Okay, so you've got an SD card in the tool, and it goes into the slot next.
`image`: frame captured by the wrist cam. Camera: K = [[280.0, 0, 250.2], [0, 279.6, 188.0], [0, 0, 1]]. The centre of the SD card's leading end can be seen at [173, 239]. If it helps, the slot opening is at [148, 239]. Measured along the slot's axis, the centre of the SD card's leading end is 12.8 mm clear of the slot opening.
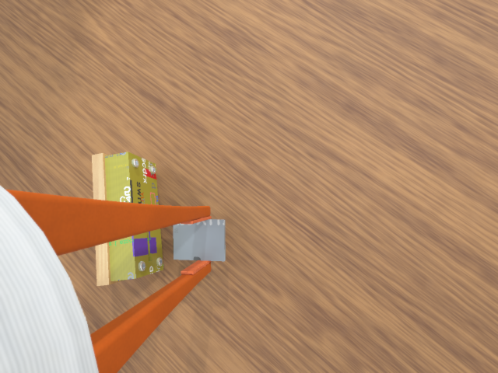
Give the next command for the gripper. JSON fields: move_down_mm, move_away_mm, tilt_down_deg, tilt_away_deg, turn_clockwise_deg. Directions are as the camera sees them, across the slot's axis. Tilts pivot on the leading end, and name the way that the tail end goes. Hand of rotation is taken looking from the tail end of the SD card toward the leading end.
{"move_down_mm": -2.0, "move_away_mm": -5.8, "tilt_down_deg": -8, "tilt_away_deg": 2, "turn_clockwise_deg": 7}
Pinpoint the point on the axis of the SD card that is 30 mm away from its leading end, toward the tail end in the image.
[221, 240]
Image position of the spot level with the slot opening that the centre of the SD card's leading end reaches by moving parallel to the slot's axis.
[154, 241]
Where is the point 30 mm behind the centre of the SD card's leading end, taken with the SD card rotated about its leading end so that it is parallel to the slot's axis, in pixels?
[221, 232]
